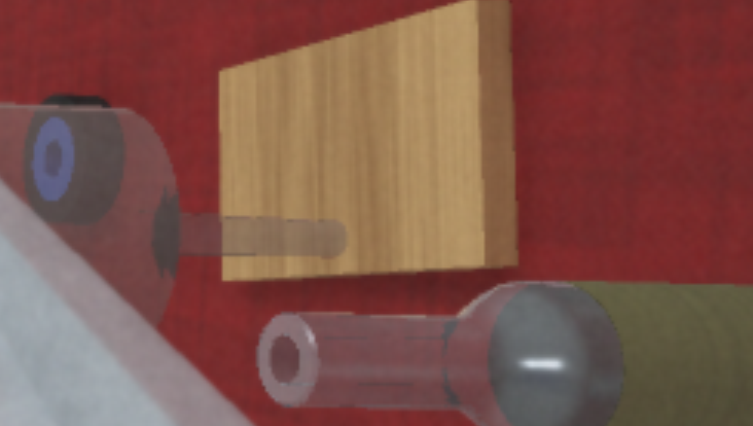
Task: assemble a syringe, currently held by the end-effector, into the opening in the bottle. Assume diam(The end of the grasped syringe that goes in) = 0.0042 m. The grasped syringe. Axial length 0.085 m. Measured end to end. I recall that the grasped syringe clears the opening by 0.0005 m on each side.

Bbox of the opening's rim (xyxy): [269, 335, 299, 383]
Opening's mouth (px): (284, 359)
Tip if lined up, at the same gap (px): (192, 358)
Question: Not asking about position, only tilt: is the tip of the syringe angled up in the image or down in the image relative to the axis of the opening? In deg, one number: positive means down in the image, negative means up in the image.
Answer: 0
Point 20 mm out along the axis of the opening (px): (110, 356)
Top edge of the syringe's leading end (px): (335, 221)
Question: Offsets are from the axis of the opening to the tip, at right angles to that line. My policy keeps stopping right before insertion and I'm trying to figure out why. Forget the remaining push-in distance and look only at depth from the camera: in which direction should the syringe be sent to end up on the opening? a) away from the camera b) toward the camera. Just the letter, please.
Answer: a
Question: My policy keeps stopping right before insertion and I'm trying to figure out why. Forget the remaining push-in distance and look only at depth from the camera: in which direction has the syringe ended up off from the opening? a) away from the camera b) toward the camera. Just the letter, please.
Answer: b
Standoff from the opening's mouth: 10.7 mm
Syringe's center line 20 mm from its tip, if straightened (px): (133, 233)
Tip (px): (335, 239)
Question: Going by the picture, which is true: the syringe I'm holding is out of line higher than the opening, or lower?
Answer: higher
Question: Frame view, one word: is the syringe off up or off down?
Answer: up
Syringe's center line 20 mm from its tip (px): (133, 233)
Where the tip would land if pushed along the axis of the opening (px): (441, 241)
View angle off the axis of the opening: 56°
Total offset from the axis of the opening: 26.3 mm
